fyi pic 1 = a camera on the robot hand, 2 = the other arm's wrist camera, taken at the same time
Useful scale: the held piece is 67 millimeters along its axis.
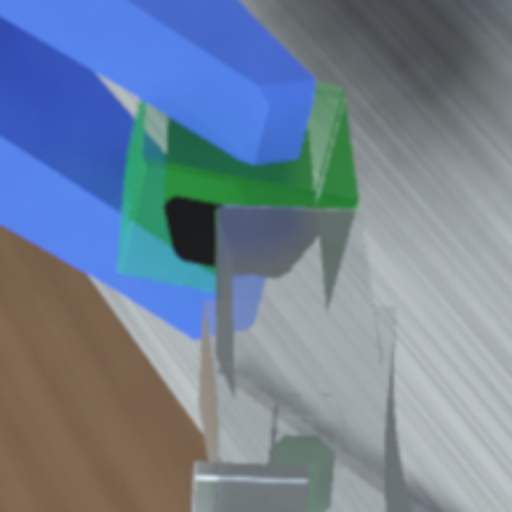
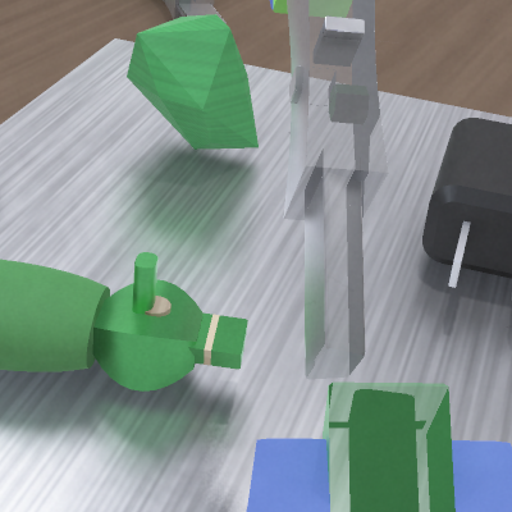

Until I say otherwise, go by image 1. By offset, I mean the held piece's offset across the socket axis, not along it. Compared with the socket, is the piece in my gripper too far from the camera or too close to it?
It's too close to the camera.

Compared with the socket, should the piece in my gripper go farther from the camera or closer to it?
It should go farther from the camera.

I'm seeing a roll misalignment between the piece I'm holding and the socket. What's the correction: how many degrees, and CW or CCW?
10° CW

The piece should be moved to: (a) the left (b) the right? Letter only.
a

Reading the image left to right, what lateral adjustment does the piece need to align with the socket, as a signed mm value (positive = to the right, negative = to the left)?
-4.0 mm

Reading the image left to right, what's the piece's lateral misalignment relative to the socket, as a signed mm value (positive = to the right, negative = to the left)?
+4.0 mm
